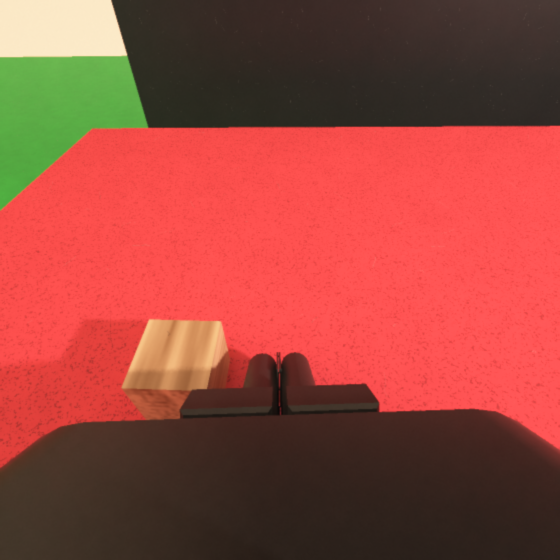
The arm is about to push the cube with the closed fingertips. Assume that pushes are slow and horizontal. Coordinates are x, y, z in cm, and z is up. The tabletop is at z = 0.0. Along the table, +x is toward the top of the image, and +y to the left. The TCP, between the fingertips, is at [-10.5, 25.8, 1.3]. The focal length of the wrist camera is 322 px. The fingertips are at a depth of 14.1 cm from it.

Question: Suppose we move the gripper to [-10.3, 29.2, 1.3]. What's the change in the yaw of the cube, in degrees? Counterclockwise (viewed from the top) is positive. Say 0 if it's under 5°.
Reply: 0
